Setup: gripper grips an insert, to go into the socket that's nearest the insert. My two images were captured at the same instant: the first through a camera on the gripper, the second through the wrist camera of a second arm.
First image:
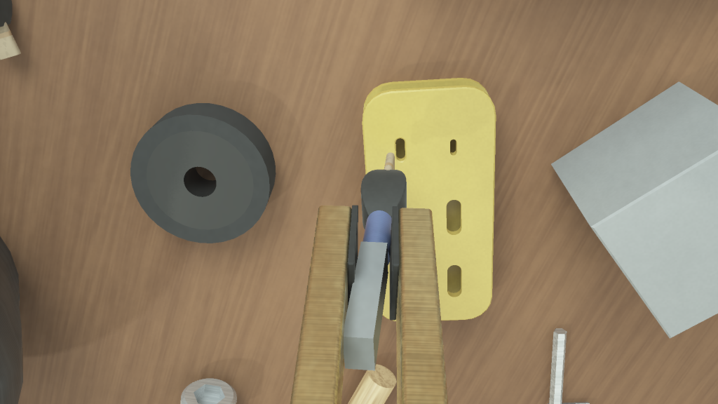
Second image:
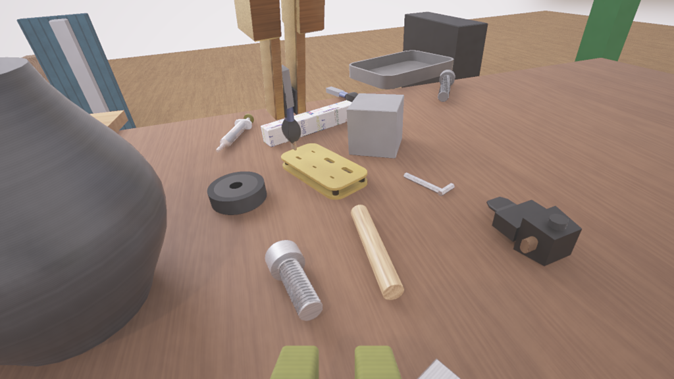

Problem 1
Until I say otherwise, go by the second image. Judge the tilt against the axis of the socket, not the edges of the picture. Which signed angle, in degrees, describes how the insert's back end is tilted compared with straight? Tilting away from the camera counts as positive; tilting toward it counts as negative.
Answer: -12°
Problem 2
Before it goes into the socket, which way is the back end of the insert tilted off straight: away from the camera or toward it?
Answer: The back end is tilted 12° toward the camera.
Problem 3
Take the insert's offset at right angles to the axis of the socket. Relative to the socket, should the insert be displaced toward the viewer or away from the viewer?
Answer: Away from the viewer
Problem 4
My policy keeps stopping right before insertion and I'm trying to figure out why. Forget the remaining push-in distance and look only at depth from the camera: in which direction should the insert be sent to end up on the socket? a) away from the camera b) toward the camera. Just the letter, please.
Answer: a
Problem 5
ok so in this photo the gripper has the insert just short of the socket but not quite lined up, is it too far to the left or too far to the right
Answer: too far to the left
